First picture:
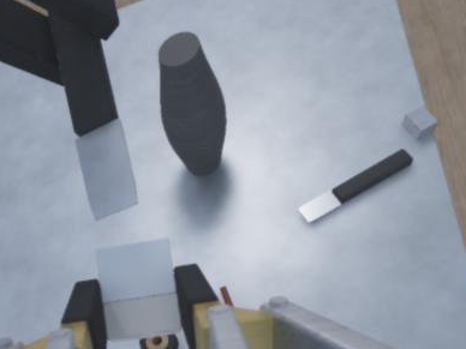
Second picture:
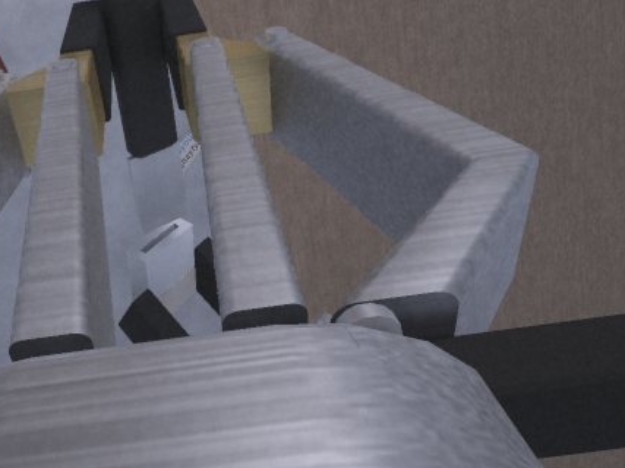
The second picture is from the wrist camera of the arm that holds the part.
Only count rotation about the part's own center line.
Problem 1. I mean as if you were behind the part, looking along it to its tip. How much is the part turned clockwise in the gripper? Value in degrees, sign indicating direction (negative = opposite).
-25
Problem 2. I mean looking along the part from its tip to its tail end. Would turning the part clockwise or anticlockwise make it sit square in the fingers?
anticlockwise
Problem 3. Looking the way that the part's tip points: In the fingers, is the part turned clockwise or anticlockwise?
anticlockwise
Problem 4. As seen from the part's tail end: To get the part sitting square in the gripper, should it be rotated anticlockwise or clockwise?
clockwise
